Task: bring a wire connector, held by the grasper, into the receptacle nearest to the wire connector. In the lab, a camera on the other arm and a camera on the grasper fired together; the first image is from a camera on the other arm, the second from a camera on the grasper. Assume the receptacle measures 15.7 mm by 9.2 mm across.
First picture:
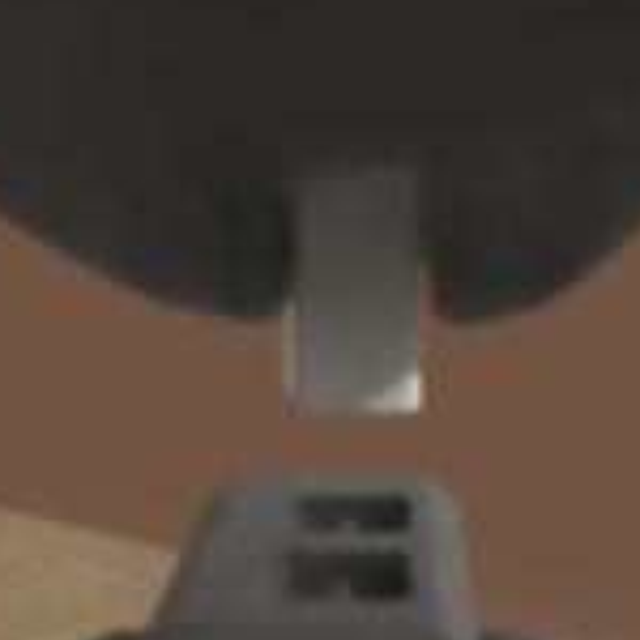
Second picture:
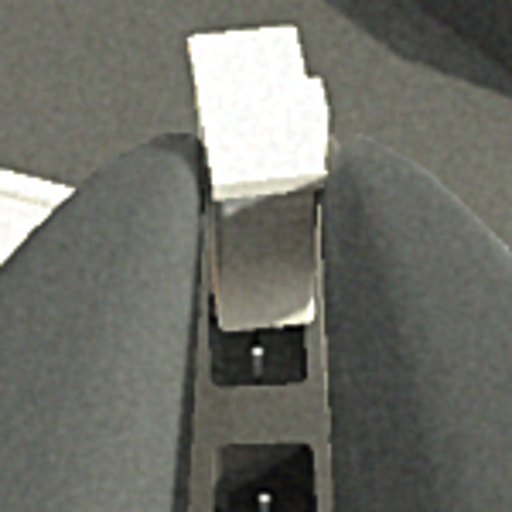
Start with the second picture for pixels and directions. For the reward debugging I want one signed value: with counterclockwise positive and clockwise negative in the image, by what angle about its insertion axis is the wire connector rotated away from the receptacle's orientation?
5.7°
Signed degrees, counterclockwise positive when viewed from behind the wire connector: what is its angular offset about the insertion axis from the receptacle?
+5.7
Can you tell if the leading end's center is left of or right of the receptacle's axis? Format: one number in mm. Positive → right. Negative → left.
0
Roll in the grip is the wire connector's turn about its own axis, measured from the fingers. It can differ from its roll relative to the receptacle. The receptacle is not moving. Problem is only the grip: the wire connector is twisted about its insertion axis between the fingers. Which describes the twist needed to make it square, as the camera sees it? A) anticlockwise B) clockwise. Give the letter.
B
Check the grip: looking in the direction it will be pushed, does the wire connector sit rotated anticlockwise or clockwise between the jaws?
It sits rotated anticlockwise between the jaws.
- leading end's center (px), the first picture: (349,399)
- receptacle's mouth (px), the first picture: (348,512)
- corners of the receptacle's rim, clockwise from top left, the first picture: (290,493), (410,495), (411,533), (279,531)
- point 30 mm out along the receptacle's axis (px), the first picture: (352,86)
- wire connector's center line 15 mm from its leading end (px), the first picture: (352,185)
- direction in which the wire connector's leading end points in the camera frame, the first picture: [-0.01, 0.96, 0.27]
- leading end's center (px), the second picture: (255,262)
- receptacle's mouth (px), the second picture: (255,317)
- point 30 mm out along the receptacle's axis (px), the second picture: (255,104)
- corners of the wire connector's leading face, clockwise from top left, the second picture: (200,205), (289,195), (314,323), (220,334)
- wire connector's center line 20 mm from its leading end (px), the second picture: (255,116)
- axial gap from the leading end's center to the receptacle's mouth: 8 mm
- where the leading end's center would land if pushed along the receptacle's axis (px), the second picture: (256,315)
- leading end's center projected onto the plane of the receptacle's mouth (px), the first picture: (348,512)
